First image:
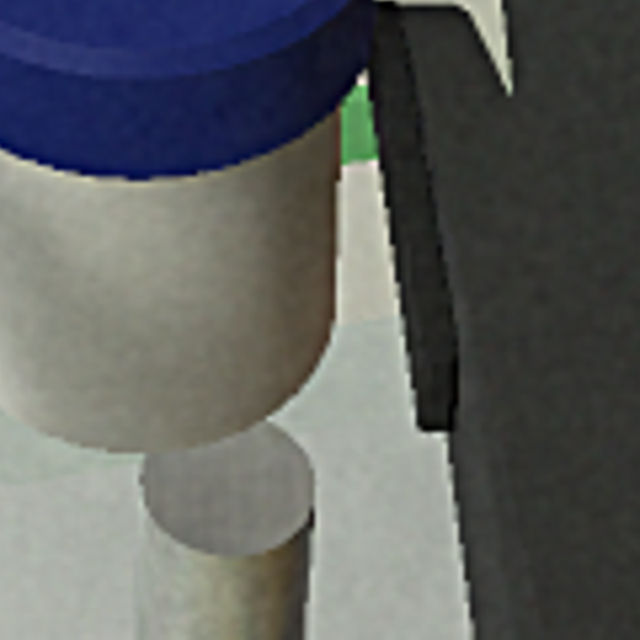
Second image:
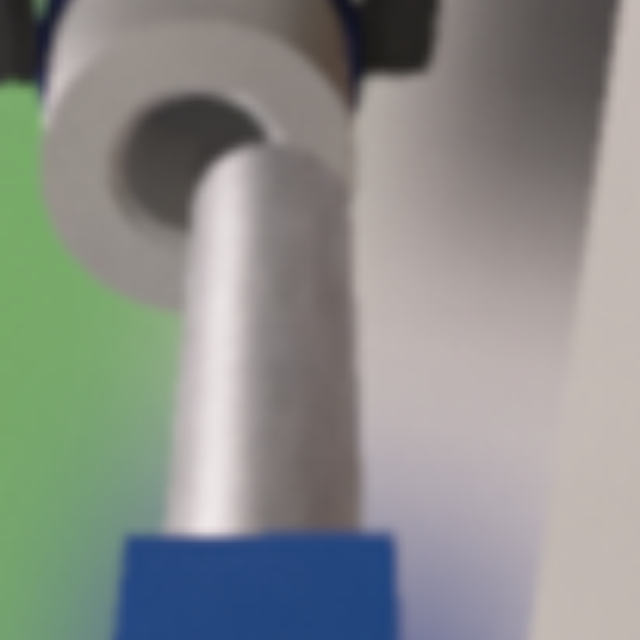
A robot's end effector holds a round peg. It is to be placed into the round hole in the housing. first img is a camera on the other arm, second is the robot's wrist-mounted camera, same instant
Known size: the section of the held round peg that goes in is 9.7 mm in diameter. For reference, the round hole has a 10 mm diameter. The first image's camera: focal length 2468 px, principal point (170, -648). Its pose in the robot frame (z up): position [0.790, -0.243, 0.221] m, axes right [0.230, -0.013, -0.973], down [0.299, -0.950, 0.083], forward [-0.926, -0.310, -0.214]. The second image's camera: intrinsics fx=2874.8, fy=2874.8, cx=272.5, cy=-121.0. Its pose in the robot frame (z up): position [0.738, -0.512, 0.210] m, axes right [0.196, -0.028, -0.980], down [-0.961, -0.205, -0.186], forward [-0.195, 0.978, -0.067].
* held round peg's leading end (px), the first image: (227, 481)
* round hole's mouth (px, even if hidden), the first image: (142, 296)
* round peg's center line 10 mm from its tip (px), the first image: (221, 610)
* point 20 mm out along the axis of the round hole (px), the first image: (144, 562)
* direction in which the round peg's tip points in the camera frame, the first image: [0.03, -0.91, -0.41]
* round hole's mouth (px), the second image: (198, 169)
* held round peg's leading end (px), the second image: (272, 217)
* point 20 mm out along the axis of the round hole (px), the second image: (196, 307)
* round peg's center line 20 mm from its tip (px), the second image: (269, 370)
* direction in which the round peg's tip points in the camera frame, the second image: [0.01, -0.31, 0.95]
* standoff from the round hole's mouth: 11.7 mm
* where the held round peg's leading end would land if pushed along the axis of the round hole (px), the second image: (269, 142)
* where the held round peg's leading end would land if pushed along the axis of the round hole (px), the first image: (229, 321)
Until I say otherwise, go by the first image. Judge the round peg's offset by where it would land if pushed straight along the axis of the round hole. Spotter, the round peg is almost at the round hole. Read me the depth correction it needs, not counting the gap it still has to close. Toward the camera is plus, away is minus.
-1.7 mm
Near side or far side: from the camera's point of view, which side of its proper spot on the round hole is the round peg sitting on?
Near side
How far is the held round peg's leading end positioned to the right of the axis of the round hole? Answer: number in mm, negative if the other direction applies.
+4.7
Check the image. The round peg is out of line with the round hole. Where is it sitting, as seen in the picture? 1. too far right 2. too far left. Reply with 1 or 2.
1
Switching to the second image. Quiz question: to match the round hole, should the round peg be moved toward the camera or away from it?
Away from it
